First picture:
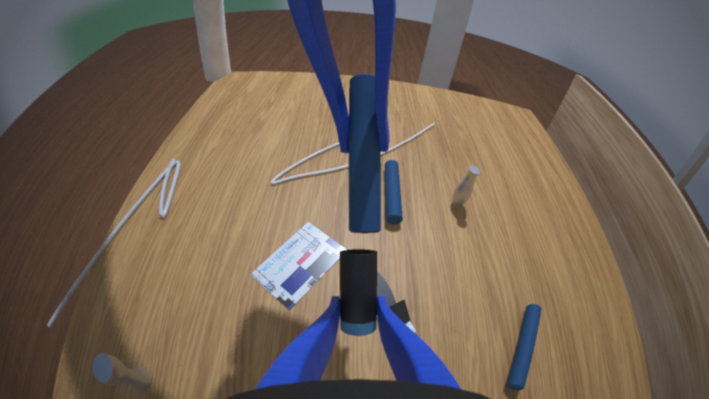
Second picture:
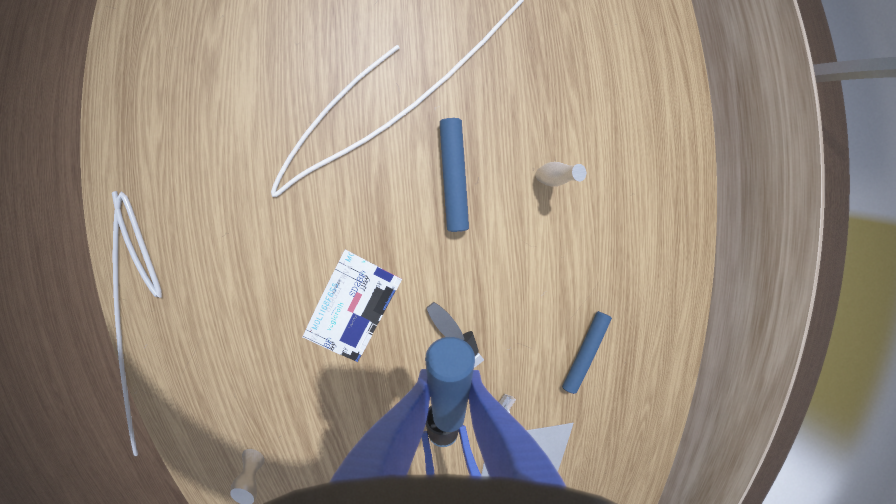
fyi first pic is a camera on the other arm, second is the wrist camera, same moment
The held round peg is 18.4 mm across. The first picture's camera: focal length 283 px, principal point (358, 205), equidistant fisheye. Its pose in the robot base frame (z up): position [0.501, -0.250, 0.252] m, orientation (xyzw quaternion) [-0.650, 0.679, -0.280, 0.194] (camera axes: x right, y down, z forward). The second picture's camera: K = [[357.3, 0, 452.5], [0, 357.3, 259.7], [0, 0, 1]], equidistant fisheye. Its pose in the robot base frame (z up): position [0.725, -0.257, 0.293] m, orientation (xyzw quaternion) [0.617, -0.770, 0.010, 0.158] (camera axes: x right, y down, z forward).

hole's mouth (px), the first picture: (358, 251)
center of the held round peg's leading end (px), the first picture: (364, 232)
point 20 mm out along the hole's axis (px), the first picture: (358, 217)
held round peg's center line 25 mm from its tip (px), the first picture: (364, 188)
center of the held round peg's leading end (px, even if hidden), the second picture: (449, 417)
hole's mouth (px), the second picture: (442, 418)
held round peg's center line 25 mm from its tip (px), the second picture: (449, 406)
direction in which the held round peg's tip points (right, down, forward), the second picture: [-0.01, 0.63, 0.77]
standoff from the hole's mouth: 11.7 mm
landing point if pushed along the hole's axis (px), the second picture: (448, 422)
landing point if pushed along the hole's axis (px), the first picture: (364, 252)
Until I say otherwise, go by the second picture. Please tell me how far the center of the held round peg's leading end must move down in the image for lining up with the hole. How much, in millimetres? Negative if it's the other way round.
-2.7
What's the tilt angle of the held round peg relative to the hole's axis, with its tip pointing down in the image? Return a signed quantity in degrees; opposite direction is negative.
0.0
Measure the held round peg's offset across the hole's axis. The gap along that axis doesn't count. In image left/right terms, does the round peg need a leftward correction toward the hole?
Yes
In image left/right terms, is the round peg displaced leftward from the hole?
No
